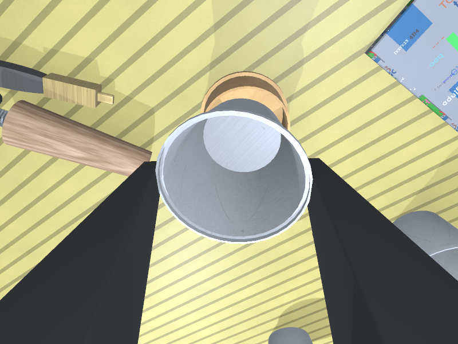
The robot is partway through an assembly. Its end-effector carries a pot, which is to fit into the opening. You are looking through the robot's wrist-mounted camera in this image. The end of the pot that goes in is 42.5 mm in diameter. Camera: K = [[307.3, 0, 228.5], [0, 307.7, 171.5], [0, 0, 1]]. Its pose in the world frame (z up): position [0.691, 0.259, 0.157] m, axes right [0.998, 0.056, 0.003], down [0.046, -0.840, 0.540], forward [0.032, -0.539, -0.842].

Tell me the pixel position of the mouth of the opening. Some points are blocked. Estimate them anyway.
[245, 130]
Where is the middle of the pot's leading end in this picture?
[241, 138]
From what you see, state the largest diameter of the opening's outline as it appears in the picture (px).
84
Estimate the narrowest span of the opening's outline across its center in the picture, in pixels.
76
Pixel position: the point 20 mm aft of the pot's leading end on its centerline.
[238, 156]
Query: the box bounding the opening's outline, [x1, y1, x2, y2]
[203, 88, 287, 165]
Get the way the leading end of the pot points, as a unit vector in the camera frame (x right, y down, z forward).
[0.12, -0.52, 0.85]
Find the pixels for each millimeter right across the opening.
1.8
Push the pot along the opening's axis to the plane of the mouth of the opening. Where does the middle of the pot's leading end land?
[241, 129]
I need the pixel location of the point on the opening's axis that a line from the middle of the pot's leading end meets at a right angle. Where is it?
[246, 138]
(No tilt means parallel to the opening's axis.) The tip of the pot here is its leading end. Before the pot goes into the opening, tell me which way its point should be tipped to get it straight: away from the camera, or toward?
Toward
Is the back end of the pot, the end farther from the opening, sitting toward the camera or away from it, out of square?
Toward the camera
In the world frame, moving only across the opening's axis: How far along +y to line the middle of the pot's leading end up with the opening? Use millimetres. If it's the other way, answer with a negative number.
0.0
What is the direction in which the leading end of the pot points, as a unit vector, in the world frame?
[0.13, -0.02, -0.99]
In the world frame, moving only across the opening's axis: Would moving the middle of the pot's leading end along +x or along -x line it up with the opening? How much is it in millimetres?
2.6 mm +x
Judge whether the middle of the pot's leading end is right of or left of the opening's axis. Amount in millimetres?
2.6 mm left
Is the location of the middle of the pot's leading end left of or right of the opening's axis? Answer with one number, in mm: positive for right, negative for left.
-2.6
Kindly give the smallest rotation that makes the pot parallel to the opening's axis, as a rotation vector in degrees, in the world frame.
[1, 7, 0]
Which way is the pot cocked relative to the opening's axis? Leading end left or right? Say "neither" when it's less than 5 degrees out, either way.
Right
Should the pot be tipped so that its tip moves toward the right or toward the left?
Its tip should move toward the left.
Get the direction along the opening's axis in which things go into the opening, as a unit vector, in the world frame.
[0.00, 0.00, -1.00]
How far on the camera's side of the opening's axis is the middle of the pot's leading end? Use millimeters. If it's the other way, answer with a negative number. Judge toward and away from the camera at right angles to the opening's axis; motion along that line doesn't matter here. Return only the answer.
0.5
